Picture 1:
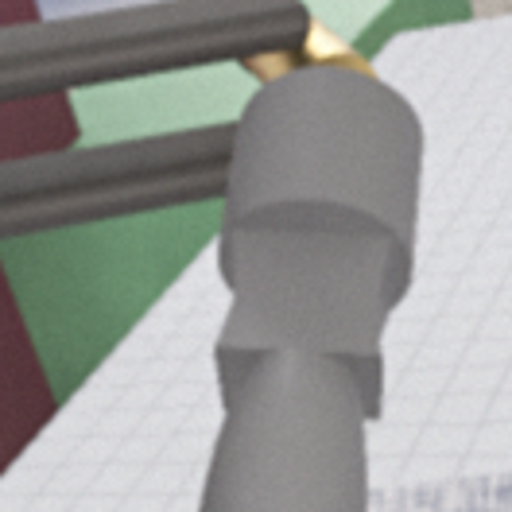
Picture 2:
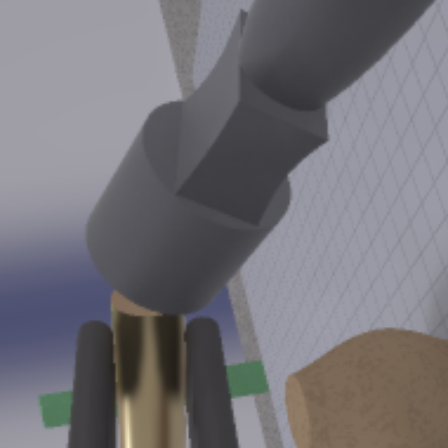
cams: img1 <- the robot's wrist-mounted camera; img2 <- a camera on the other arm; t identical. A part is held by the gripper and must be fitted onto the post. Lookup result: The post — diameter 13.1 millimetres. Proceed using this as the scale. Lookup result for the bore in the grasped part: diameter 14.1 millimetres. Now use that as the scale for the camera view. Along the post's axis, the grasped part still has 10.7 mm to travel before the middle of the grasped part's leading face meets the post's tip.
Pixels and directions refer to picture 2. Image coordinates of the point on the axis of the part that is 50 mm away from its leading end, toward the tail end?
(321, 18)
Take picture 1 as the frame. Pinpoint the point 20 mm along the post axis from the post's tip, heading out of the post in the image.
(378, 141)
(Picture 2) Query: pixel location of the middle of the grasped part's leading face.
(154, 253)
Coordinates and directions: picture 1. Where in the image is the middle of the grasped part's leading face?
(330, 137)
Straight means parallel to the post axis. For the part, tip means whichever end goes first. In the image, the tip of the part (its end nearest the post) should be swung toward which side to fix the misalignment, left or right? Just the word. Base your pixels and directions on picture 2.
right
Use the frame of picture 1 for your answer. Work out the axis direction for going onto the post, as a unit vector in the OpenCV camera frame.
[-0.22, -0.52, 0.83]
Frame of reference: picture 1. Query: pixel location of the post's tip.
(337, 99)
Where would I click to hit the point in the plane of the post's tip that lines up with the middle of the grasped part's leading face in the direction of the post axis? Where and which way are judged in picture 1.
(310, 115)
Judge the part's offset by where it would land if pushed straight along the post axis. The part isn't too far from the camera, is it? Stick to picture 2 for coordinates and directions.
No, it isn't.
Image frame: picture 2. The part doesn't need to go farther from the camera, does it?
Yes, it does.
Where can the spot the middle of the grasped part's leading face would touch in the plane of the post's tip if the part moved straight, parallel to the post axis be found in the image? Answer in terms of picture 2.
(156, 308)
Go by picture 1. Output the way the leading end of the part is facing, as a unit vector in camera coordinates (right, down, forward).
[0.12, -0.86, 0.49]
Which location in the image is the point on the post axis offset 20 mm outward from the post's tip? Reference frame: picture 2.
(143, 192)
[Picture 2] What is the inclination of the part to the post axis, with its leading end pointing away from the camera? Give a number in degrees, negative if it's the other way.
23
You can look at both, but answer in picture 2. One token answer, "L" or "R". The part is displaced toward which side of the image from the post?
R
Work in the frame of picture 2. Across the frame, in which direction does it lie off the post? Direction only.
right
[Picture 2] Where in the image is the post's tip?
(147, 297)
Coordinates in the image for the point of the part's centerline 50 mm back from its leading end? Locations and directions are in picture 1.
(291, 448)
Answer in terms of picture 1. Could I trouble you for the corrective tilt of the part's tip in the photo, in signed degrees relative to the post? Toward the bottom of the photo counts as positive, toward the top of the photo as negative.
+28°
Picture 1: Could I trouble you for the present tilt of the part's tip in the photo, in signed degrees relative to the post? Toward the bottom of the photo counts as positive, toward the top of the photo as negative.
-28°
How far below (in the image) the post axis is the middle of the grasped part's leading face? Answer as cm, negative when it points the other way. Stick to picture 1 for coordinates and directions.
0.2
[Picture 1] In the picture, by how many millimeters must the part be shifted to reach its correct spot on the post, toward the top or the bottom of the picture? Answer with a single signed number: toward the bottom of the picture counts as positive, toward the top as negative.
-2 mm
